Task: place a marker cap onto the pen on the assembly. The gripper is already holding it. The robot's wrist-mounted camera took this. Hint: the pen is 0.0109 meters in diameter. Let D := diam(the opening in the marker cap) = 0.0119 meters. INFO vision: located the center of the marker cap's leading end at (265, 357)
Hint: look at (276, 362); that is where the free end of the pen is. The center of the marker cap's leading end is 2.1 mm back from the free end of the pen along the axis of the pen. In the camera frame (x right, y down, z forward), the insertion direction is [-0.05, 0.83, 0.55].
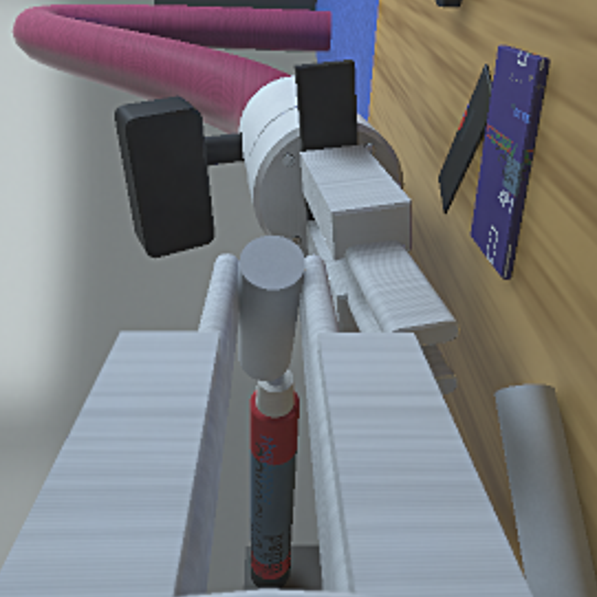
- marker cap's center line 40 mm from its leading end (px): (271, 274)
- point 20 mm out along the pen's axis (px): (277, 307)
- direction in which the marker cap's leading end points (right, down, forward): [-0.09, 0.63, 0.77]
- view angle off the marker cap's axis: 26 deg
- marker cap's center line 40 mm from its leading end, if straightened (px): (267, 236)
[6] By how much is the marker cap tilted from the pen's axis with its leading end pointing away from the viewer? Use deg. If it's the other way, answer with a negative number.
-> 17
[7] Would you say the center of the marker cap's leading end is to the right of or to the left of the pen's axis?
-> left
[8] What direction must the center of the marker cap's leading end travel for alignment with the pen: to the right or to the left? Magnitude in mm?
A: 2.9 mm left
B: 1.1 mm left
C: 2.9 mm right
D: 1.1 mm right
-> C
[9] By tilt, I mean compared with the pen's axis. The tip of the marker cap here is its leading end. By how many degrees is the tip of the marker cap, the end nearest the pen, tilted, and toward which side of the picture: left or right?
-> 2° to the left
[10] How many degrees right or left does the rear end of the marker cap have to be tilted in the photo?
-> 2° left.
